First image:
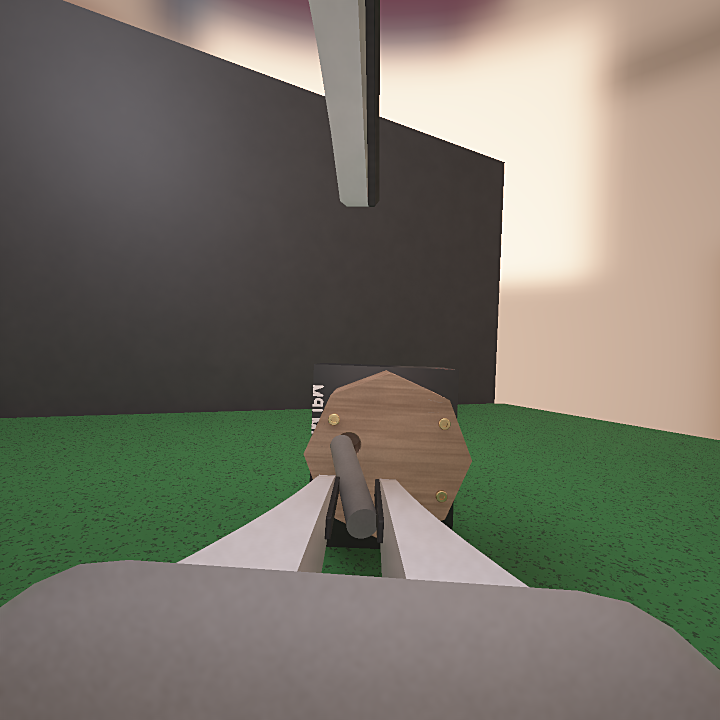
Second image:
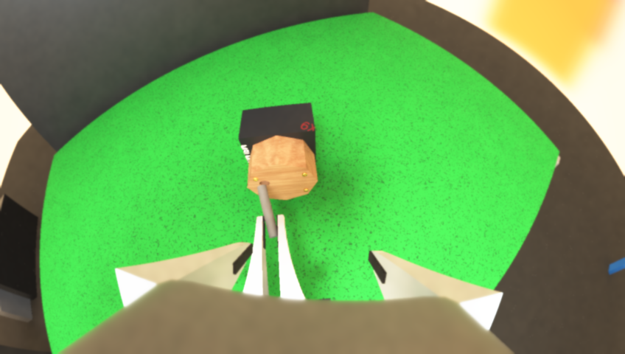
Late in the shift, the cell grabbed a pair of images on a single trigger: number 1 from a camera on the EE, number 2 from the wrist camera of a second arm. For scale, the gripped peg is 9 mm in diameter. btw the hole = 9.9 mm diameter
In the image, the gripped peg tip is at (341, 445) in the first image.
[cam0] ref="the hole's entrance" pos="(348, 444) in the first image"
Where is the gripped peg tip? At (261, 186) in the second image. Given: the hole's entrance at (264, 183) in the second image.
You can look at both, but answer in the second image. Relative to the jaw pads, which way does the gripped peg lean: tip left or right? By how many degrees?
left, 11 degrees
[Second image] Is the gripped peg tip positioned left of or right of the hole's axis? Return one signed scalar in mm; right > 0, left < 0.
-2.9
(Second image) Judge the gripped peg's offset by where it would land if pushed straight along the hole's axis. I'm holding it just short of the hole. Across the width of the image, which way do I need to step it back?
To the right.
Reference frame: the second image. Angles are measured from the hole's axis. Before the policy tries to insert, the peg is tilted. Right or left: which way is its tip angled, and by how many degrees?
Left, 13 degrees
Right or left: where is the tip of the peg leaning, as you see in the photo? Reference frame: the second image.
left
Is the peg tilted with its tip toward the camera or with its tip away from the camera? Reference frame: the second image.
It's tilted 9° with its tip toward the camera.
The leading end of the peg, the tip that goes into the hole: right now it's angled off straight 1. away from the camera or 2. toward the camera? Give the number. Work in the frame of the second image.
2
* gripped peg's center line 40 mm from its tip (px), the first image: (357, 504)
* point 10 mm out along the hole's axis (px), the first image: (347, 450)
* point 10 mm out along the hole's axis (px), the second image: (264, 192)
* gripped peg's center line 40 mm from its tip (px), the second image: (271, 227)
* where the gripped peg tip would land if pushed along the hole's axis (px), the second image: (261, 183)
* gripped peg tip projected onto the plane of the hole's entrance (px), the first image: (341, 443)
